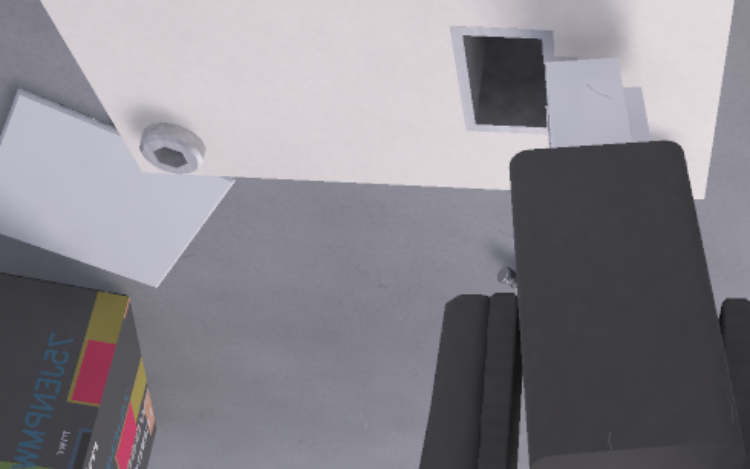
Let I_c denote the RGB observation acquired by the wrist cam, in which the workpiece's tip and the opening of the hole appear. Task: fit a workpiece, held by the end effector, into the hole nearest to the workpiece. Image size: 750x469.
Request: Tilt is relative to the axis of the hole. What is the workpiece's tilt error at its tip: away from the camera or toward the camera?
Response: The tip is off by 12° away from the camera.
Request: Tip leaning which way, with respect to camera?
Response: Away from the camera.
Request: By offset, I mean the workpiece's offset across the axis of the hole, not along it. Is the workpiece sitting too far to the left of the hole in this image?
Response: No
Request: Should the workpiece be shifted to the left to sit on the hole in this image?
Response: Yes
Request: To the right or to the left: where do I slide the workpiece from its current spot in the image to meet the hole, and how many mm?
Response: To the left, 7.4 mm
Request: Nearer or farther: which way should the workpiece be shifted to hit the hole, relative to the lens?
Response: Farther
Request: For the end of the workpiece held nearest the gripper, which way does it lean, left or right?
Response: right
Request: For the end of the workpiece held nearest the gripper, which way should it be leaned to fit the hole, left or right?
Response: left
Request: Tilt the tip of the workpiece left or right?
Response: Right
